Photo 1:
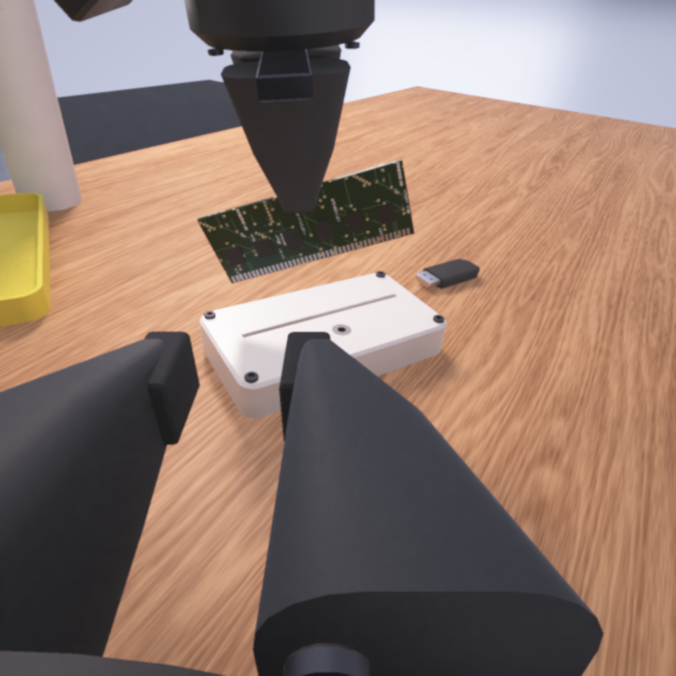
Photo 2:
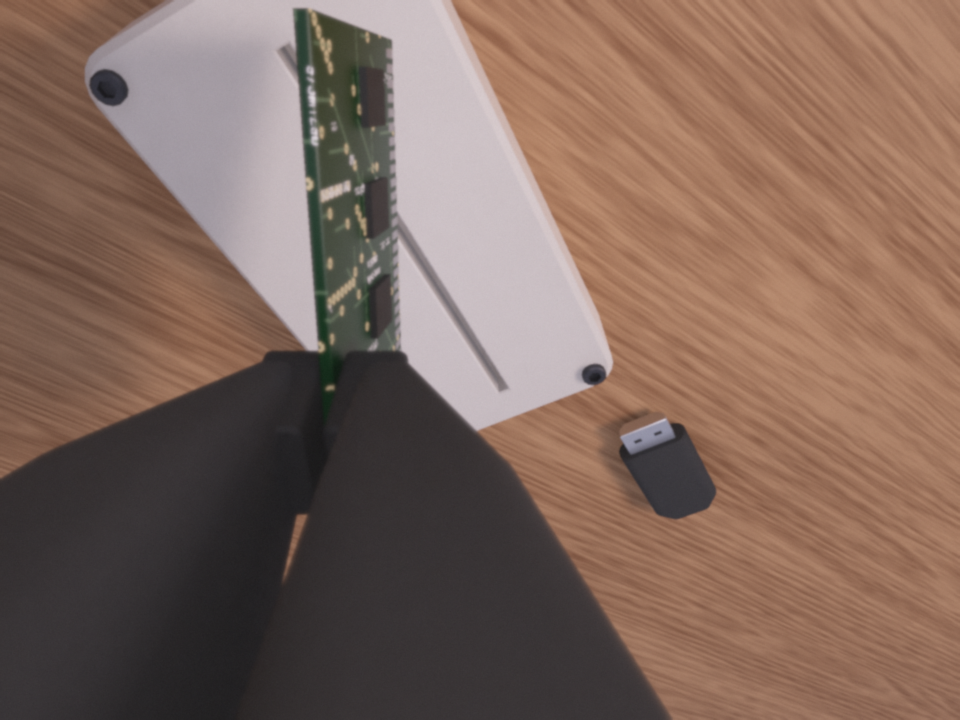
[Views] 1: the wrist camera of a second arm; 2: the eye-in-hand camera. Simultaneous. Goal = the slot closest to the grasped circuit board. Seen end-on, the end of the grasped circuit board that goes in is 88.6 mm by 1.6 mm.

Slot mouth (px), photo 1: (325, 313)
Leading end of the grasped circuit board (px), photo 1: (321, 258)
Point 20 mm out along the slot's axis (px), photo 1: (328, 279)
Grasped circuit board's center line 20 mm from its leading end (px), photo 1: (308, 222)
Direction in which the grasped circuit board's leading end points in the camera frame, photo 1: [0.25, 0.66, 0.71]
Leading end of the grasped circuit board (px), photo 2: (396, 329)
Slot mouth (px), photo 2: (413, 251)
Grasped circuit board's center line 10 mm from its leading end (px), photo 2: (382, 348)
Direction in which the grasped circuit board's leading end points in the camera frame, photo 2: [0.11, -0.35, 0.93]
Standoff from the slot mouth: 32 mm
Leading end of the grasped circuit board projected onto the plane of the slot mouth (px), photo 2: (402, 234)
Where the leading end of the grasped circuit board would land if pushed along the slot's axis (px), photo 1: (317, 315)

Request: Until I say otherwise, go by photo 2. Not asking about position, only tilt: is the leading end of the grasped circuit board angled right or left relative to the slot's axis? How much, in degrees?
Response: Right, 11°

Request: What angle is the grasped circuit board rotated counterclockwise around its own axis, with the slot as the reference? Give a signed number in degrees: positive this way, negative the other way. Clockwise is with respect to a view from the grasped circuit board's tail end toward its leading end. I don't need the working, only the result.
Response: -26

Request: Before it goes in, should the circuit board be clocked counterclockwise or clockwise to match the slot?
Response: counterclockwise

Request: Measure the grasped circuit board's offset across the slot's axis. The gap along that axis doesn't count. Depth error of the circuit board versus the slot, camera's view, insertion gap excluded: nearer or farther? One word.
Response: nearer

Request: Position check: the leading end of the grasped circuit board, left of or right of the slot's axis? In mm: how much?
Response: Left, 2 mm

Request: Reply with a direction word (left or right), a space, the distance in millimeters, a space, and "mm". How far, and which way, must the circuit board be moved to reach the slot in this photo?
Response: right 2 mm

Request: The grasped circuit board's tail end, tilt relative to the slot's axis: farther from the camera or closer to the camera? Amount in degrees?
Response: Closer, 18°

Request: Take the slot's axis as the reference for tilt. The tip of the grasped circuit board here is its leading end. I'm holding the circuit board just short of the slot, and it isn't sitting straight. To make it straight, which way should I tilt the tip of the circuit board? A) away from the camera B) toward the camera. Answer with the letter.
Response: B

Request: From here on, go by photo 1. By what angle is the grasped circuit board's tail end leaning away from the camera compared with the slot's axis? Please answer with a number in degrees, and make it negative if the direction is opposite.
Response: -11

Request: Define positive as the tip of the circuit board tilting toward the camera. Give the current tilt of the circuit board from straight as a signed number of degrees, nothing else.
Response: -11
